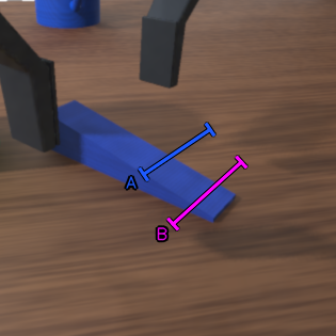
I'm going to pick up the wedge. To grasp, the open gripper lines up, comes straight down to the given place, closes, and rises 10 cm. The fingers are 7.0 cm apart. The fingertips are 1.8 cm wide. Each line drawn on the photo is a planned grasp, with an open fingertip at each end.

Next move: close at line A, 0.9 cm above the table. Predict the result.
A finger hits the wedge on the way in.
